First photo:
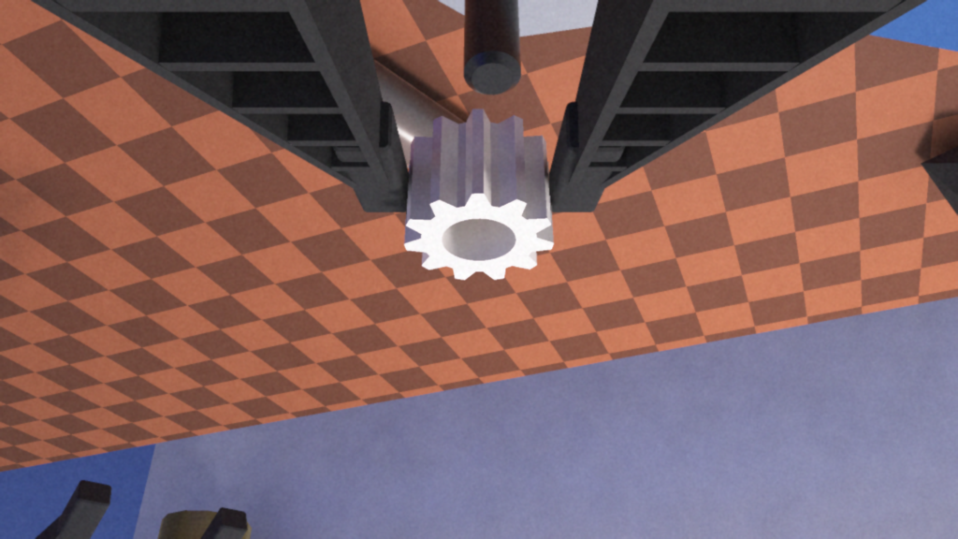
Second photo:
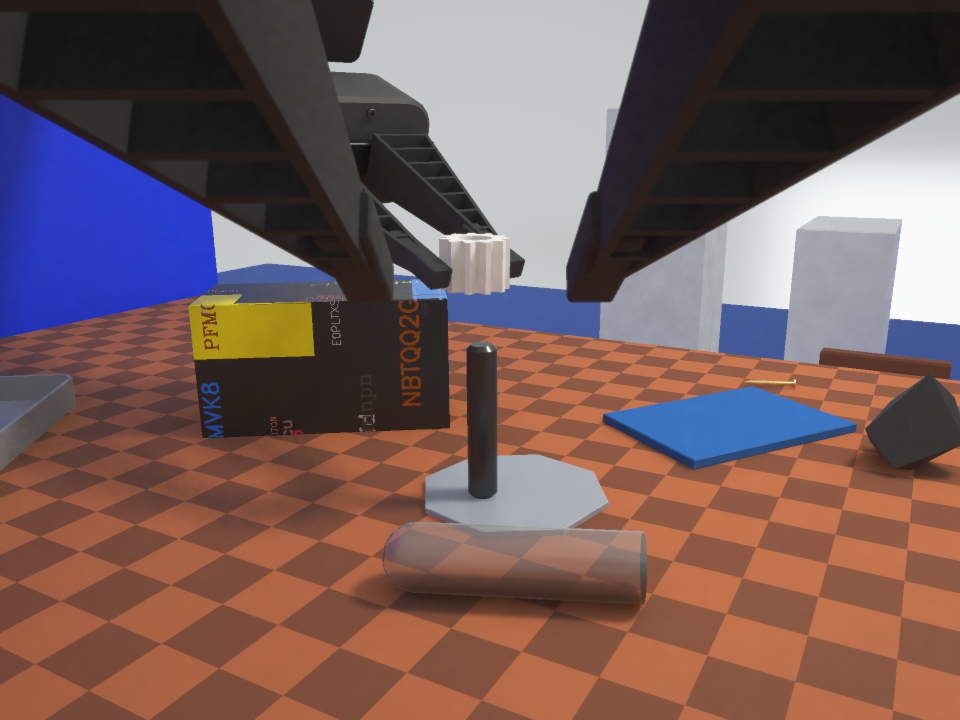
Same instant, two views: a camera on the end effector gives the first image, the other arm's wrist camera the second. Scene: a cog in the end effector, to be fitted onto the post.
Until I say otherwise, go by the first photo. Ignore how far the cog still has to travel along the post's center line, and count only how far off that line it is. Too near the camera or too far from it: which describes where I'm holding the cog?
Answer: Too near the camera.
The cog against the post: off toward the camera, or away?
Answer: toward the camera
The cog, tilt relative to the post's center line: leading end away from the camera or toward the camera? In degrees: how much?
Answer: toward, 1.5°
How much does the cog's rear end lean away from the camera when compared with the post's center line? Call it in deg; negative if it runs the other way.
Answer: 1.5
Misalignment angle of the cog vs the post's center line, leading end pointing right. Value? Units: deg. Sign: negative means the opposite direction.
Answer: 0.0
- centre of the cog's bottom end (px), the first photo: (478, 158)
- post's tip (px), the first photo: (492, 79)
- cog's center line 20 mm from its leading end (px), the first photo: (478, 236)
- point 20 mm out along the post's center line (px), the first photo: (493, 144)
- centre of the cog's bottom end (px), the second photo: (474, 287)
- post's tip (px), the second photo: (481, 344)
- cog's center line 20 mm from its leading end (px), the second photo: (474, 239)
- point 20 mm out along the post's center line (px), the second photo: (481, 298)
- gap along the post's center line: 24.9 mm
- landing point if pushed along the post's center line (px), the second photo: (474, 345)
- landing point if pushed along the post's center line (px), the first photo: (478, 76)
